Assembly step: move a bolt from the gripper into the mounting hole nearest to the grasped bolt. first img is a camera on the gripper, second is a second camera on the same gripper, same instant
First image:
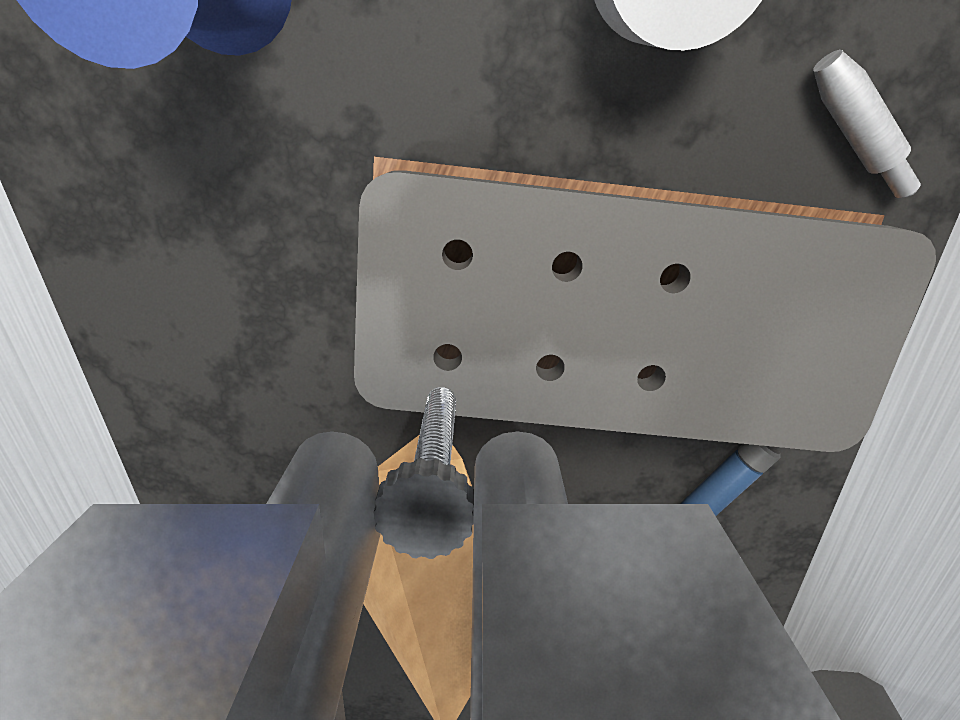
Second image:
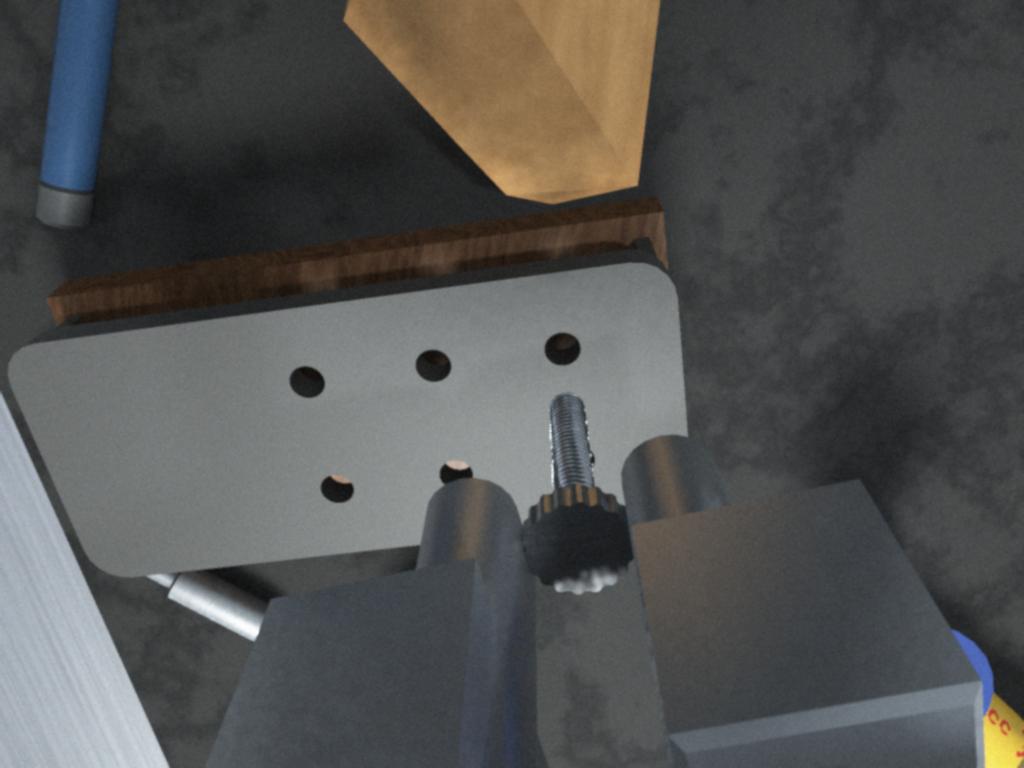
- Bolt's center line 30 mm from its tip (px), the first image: (429, 484)
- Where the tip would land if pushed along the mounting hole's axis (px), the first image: (447, 357)
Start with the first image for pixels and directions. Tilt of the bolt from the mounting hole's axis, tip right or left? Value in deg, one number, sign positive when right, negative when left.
0
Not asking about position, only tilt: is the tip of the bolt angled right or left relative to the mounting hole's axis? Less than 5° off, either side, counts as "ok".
ok
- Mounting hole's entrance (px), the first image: (447, 357)
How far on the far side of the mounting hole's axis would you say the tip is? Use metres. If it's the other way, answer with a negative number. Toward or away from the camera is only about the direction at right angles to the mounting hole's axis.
0.0000
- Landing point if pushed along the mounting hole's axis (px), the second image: (562, 349)
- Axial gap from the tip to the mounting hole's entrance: 0.0232 m
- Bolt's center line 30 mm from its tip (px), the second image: (575, 512)
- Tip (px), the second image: (567, 407)
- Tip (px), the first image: (441, 399)
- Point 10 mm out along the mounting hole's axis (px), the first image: (445, 373)
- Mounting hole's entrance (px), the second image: (562, 349)
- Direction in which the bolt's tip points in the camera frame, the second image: [0.01, -0.44, 0.90]
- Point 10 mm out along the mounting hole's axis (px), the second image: (564, 372)
